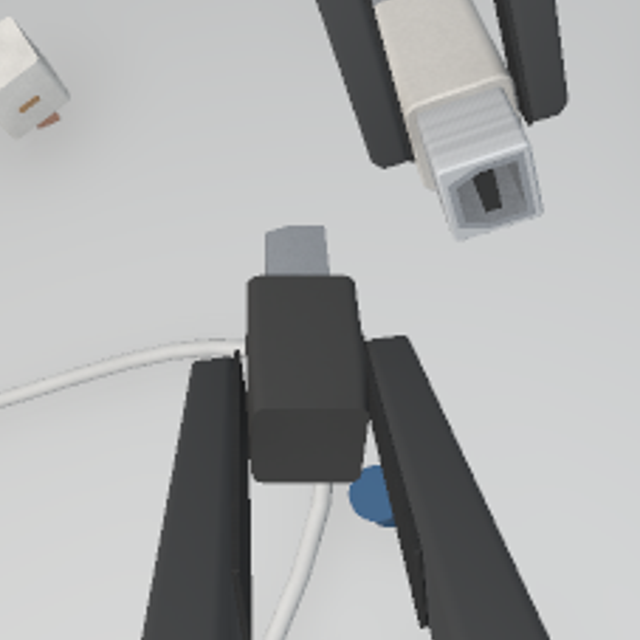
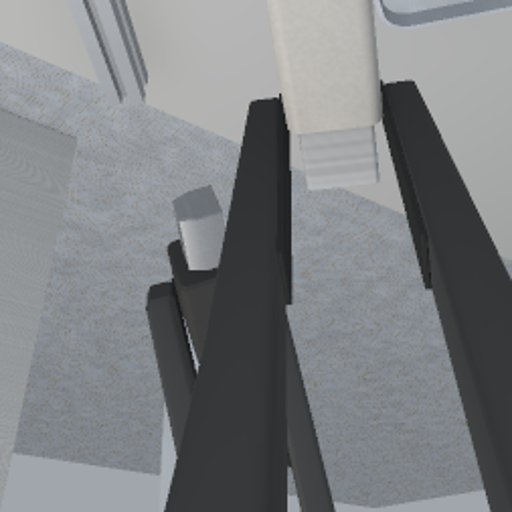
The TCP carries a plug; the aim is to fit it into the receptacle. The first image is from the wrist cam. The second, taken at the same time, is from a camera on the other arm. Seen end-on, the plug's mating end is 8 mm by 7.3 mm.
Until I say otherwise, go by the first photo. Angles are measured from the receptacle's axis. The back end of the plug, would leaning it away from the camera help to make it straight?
Yes
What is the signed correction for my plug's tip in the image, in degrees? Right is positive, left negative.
-3°
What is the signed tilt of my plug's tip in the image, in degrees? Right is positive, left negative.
3°
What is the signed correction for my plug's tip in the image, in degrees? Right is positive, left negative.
-3°
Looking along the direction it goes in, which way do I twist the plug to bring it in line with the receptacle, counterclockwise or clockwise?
Twist it 20° counterclockwise.
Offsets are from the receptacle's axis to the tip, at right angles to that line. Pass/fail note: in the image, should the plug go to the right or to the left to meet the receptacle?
To the right
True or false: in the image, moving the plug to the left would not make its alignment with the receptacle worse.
False
